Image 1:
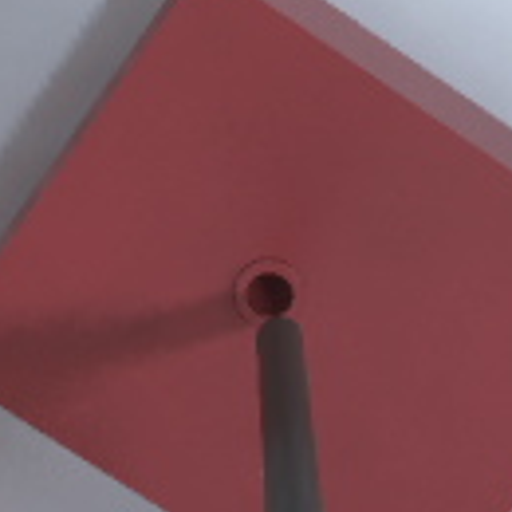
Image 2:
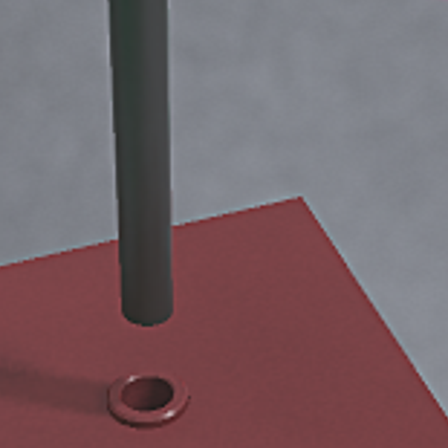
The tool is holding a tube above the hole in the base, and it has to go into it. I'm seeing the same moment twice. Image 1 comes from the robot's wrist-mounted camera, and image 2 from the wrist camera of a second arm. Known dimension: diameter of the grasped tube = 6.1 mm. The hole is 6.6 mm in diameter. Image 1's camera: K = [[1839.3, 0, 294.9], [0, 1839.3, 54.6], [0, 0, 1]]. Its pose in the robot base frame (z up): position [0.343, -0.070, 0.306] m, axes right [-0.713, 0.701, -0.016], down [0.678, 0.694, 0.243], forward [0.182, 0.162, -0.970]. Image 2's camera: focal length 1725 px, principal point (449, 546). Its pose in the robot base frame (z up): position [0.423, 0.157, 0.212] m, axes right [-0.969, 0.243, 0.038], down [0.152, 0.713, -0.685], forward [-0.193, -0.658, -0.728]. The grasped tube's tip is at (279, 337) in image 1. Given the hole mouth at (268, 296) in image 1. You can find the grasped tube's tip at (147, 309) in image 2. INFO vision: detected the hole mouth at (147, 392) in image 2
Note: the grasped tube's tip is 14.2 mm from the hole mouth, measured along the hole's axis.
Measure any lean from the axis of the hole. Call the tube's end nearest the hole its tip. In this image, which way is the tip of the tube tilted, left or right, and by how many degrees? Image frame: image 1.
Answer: Left, 3 degrees

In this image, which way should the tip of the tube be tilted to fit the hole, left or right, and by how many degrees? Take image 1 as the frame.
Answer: Right, 3 degrees

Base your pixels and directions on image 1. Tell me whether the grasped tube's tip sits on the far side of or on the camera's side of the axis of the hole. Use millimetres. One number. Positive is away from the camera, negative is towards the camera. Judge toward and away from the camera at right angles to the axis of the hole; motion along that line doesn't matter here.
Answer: 0.1

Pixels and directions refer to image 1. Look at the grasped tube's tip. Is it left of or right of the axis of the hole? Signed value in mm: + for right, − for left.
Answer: 1.8

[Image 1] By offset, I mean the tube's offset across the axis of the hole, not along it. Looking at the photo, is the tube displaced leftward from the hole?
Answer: No

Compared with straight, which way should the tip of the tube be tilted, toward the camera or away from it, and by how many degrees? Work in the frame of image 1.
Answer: Toward the camera, 2°

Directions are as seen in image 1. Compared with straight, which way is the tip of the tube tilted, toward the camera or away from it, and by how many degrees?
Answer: Away from the camera, 2°
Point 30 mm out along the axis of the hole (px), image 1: (261, 386)
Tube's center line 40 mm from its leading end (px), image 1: (290, 468)
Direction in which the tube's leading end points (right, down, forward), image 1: [-0.04, -0.21, 0.98]
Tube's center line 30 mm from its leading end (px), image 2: (140, 88)
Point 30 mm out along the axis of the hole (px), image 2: (123, 192)
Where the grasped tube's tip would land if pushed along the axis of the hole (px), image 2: (157, 398)
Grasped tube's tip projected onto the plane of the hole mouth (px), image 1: (281, 297)
